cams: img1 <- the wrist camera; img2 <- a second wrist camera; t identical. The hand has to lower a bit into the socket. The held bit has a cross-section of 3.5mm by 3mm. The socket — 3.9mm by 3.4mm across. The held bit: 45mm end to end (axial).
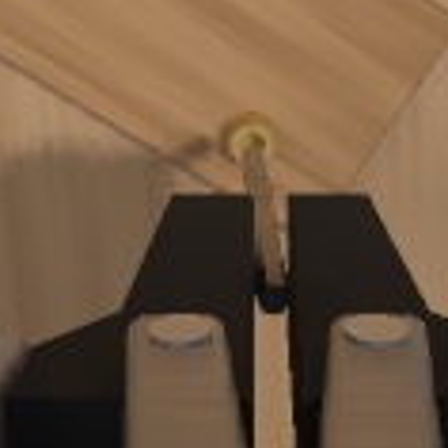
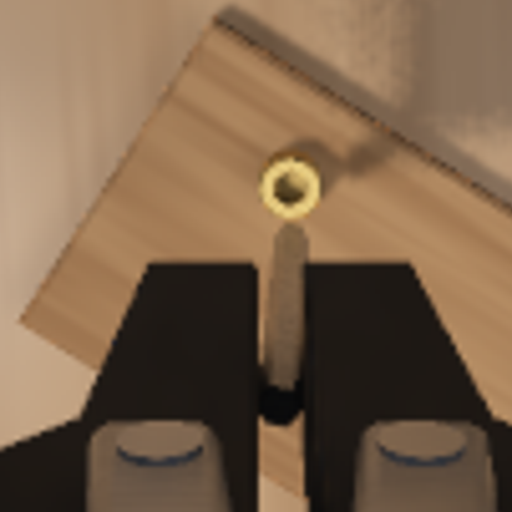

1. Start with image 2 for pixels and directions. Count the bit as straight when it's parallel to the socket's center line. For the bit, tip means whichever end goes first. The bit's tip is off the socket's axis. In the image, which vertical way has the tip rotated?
Up

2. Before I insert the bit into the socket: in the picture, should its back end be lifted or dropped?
Lifted

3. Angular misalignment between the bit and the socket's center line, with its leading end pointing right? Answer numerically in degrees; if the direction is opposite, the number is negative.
2

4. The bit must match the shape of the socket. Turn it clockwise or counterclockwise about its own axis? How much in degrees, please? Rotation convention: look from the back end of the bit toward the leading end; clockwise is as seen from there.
Hard to tell from this view: probably between 34° clockwise and 4° counterclockwise. A closer look or another angle would help.

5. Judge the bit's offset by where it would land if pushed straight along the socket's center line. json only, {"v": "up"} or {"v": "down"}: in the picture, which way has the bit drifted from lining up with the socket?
{"v": "down"}

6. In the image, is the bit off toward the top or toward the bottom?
Bottom
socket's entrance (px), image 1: (252, 145)
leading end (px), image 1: (253, 156)
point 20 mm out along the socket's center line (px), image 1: (253, 198)
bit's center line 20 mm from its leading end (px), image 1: (260, 208)
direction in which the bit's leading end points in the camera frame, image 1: [-0.04, -0.19, 0.98]
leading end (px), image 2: (291, 237)
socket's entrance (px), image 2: (290, 189)
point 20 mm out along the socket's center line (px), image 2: (293, 229)
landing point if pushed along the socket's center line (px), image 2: (290, 212)
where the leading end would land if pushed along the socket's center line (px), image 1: (252, 128)
